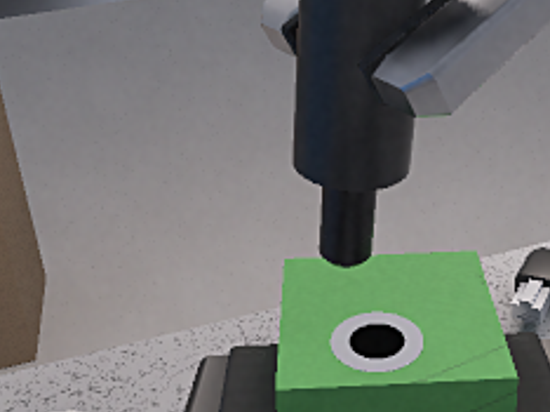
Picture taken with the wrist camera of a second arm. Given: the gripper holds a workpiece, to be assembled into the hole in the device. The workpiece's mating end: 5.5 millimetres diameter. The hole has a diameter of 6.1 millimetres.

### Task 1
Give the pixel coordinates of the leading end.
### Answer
(344, 257)
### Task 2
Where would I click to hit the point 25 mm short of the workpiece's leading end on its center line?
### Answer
(360, 28)
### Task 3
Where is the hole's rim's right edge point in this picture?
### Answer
(404, 340)
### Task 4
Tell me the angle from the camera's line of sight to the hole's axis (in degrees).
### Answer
52°
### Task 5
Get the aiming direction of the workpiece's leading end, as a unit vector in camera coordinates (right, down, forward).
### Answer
[-0.07, 0.93, 0.35]
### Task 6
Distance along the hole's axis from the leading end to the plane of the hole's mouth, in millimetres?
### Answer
11.5 mm
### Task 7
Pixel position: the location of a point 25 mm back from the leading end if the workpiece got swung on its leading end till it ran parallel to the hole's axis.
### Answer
(338, 25)
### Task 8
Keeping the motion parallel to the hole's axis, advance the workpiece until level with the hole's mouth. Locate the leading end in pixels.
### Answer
(347, 349)
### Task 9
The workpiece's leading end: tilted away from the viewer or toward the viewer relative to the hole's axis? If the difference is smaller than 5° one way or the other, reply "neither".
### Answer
neither
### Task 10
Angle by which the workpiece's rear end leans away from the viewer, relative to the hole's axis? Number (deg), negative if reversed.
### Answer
-1
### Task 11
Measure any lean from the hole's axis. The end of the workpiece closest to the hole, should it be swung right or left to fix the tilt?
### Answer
It should be swung right.
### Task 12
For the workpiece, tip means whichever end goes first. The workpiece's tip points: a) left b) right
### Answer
a
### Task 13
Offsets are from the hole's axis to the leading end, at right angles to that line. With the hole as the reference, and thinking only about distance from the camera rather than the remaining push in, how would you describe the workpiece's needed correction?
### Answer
Further from the camera
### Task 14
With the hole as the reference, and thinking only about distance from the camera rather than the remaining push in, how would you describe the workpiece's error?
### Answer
Closer to the camera than the target
